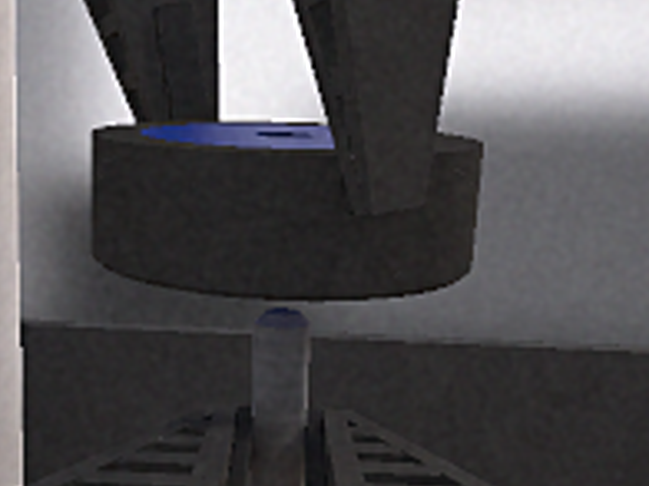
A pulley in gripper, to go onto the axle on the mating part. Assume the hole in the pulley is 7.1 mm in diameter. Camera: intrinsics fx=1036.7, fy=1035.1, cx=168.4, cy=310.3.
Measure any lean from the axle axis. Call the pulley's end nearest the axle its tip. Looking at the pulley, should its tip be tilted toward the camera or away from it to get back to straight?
toward
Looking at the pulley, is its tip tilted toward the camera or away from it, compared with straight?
away
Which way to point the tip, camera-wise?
Toward the camera.
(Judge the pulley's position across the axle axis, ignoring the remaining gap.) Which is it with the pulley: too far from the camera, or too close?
Too far from the camera, 3.3 mm.
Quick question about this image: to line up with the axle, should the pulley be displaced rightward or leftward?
It should be displaced rightward.
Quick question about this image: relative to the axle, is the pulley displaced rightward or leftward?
It's displaced leftward.
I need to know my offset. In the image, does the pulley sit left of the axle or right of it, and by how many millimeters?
Left of it, 0.8 mm
